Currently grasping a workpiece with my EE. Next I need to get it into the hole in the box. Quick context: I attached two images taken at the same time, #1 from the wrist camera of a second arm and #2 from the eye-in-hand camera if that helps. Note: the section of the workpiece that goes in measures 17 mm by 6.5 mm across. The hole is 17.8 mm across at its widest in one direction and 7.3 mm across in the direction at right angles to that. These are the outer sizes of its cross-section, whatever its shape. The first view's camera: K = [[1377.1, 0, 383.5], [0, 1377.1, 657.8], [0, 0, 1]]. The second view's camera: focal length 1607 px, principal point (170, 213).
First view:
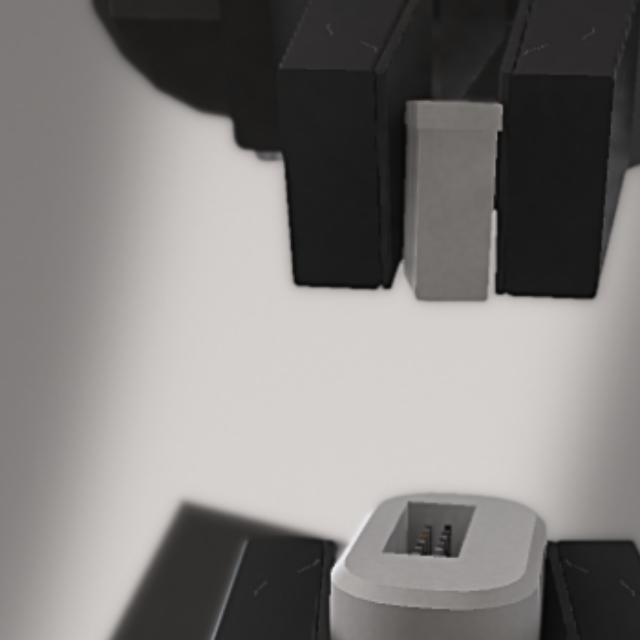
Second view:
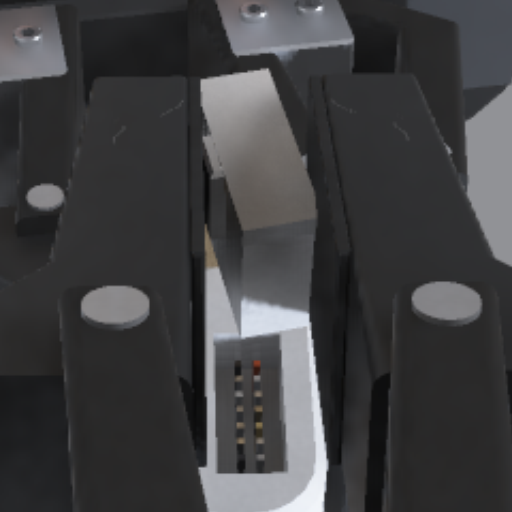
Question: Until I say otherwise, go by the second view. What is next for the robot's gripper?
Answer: Twist the workpiece 12.2° clockwise, as seen from its rear end. Then guide it straight in.
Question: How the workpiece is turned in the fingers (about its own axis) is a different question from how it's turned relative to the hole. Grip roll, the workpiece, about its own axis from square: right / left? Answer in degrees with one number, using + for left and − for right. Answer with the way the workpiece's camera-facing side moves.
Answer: -12.2
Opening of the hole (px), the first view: (431, 527)
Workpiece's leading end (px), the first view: (442, 289)
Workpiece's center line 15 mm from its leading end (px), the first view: (449, 117)
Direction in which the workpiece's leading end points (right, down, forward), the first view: [-0.02, 0.92, 0.38]
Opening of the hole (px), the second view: (249, 401)
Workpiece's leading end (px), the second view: (252, 264)
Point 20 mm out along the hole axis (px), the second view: (253, 282)
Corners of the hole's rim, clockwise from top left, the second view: (213, 334), (280, 333), (288, 472), (216, 473)
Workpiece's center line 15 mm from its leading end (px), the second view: (255, 155)
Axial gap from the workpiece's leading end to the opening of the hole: 23.2 mm
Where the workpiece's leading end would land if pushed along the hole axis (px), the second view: (247, 403)
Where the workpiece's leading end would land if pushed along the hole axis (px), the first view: (433, 527)
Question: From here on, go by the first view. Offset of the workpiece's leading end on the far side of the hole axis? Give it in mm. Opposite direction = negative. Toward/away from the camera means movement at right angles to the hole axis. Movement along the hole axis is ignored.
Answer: 0.2
